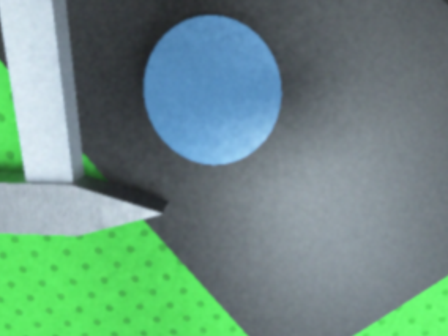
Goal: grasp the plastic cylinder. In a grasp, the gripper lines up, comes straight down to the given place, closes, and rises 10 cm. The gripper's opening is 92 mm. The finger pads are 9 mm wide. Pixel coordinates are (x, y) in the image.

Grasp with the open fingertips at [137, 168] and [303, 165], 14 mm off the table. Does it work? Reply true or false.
false
